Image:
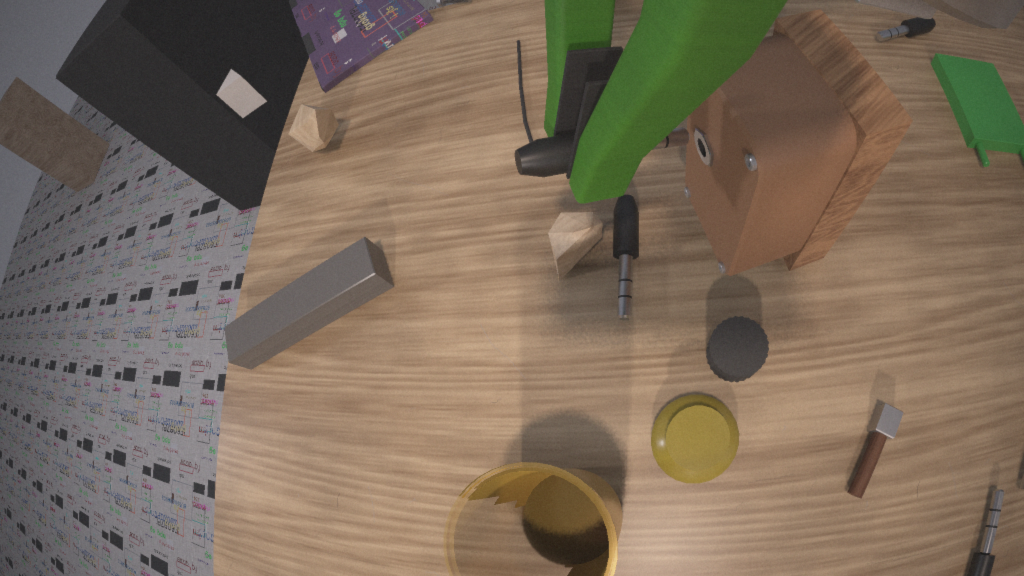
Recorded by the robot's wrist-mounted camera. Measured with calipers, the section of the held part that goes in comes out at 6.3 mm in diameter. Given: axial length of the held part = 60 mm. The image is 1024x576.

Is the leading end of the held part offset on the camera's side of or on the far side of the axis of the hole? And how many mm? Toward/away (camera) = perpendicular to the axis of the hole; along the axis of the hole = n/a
2.7 mm to the camera's side

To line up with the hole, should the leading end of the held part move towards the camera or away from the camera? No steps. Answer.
Away

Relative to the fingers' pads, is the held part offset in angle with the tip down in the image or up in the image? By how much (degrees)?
0°

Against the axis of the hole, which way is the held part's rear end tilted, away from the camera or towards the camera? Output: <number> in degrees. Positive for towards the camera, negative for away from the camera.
+18

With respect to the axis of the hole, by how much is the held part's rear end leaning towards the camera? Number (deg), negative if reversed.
+18

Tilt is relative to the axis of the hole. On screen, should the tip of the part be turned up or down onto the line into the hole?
up

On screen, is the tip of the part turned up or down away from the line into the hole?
down
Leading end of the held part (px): (686, 135)
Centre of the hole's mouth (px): (701, 147)
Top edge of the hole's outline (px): (698, 138)
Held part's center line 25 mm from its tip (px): (621, 144)
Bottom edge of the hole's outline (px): (705, 157)
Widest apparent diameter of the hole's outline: 20 px
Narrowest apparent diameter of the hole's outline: 6 px
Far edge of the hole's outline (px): (699, 148)
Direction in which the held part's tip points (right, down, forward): [0.96, -0.23, 0.16]
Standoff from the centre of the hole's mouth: 4.9 mm
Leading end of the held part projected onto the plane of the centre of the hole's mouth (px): (698, 131)
